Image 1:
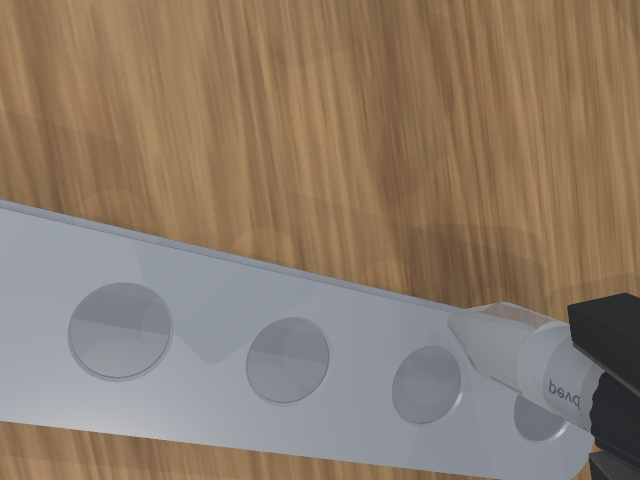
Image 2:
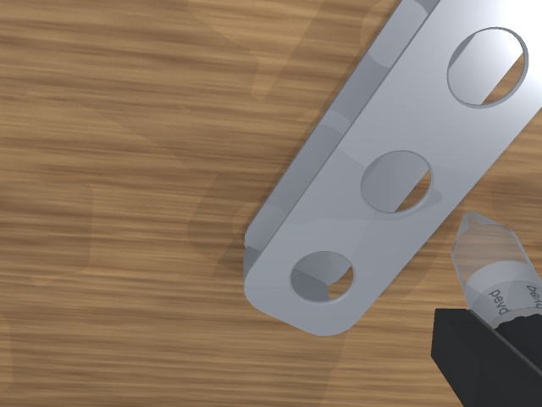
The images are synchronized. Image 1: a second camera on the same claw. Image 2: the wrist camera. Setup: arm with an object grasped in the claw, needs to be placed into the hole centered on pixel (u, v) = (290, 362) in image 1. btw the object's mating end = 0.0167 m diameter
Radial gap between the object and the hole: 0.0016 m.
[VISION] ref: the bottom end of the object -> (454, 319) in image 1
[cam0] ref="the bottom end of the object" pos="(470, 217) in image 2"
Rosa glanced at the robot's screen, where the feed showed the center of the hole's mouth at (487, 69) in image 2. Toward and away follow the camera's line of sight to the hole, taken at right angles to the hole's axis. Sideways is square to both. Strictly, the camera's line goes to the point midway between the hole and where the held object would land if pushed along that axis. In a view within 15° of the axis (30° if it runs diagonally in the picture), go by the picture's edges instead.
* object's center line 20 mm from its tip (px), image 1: (514, 346)
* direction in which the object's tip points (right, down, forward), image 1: [-0.45, -0.17, 0.88]
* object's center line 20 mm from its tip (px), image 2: (490, 263)
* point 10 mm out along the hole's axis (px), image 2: (503, 80)
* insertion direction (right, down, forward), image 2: [-0.04, -0.48, 0.88]
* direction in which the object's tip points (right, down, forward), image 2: [0.06, -0.54, 0.84]
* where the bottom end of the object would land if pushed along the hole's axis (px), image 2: (458, 200)
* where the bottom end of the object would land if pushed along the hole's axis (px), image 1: (432, 311)

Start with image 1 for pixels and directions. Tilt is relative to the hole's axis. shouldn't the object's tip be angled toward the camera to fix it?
no

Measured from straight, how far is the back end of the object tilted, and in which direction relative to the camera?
7°, away from the camera

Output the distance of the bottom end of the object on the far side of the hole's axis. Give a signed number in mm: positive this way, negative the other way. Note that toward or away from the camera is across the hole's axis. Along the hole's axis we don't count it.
+27

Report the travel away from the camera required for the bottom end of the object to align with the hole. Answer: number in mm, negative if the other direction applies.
-27

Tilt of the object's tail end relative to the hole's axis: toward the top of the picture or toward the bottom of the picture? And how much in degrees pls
down, 1°

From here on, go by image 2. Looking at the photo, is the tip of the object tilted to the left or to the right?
To the right.

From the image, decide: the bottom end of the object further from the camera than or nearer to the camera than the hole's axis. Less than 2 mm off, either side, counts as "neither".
further

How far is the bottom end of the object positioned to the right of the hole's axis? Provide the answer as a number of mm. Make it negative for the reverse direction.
-29

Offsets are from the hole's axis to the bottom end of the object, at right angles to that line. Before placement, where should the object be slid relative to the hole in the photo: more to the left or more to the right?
It should be slid more to the right.
